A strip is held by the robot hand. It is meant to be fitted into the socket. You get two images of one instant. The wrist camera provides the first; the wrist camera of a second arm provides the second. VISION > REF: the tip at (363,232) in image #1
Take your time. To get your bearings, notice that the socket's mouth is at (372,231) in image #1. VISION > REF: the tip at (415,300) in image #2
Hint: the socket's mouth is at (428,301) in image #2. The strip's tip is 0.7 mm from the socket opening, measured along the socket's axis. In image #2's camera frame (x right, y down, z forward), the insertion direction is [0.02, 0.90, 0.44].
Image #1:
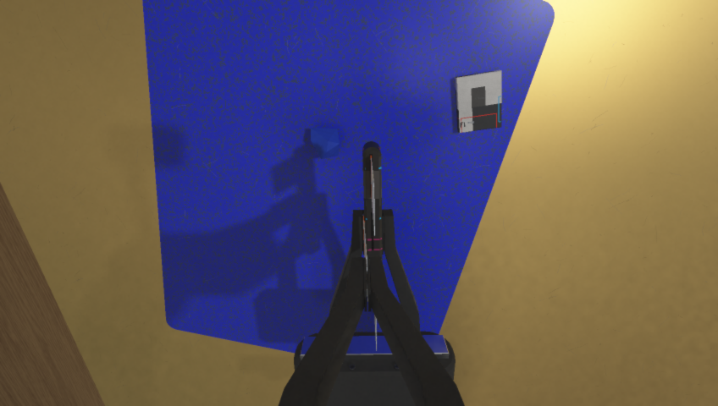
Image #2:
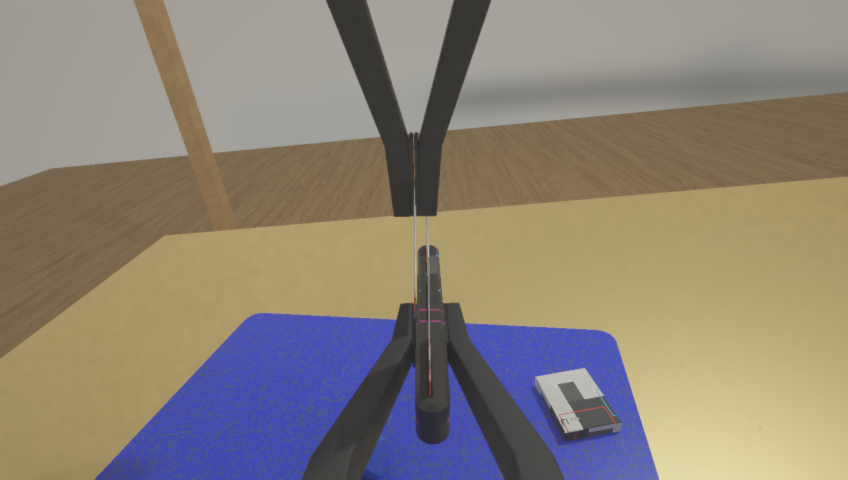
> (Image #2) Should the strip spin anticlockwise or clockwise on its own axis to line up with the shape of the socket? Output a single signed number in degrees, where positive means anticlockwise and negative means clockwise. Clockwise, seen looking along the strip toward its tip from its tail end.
0
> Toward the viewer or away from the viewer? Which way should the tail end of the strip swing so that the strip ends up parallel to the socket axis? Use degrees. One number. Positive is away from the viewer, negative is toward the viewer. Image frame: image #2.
-2
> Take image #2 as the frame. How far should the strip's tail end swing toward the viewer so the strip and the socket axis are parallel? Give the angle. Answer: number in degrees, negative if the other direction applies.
2
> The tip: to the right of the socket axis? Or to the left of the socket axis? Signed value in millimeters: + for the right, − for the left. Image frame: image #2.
-5.5
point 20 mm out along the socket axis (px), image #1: (373,247)
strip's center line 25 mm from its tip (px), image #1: (365,251)
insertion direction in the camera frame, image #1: [0.00, -0.40, 0.92]
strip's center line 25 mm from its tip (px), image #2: (415,247)
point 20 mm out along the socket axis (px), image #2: (427,260)
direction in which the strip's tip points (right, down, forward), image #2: [-0.01, 0.92, 0.40]
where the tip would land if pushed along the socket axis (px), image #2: (415,302)
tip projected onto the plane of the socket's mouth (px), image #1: (363,232)
